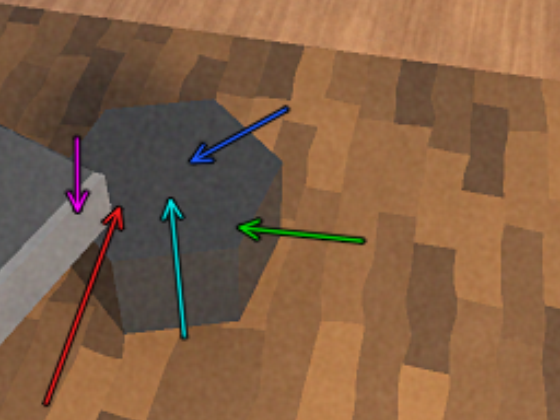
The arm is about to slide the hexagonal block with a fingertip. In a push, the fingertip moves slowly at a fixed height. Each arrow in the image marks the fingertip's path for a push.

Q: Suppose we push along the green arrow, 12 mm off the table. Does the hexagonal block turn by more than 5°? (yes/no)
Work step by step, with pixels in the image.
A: The push goes from (362, 240) to (240, 227).
In the image, it goes mostly left.
The center of mass is at (170, 212). Projected to the push's height, it's at (171, 220).
The push's line passes through the center of mass.
Pushing left, through the center of mass, slides it with almost no turn.
Answer: no
